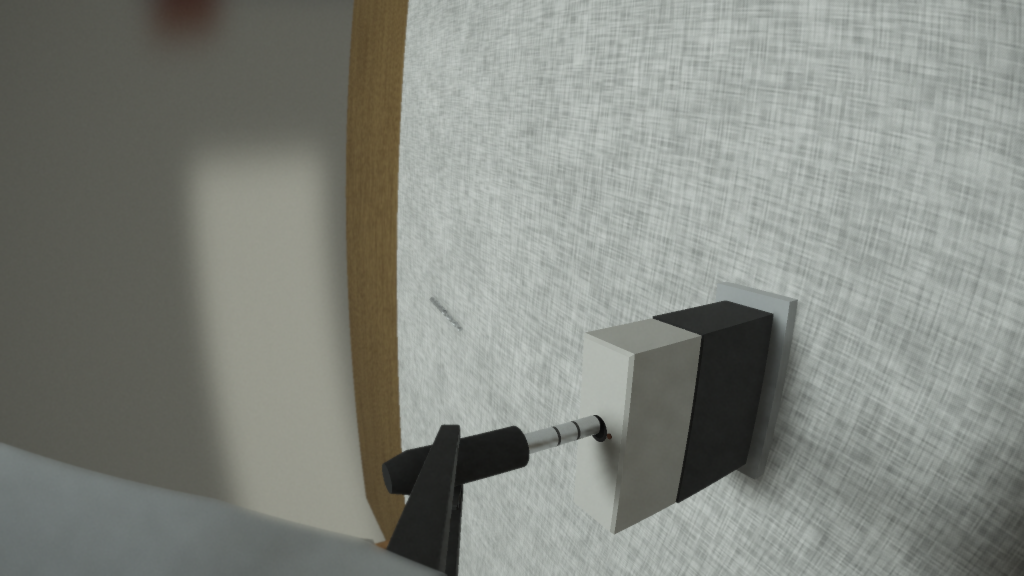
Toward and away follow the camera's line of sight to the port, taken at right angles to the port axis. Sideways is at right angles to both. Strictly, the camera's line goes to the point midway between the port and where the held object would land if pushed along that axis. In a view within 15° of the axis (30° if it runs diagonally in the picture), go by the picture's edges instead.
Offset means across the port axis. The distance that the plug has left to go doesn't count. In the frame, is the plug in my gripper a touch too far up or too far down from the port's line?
up
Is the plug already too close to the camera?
Yes
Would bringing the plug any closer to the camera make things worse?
Yes
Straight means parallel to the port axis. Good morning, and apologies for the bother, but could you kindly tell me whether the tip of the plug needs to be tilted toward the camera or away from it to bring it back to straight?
Toward
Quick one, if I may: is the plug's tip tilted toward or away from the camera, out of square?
Away
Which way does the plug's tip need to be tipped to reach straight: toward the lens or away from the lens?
Toward the lens, by 2°.
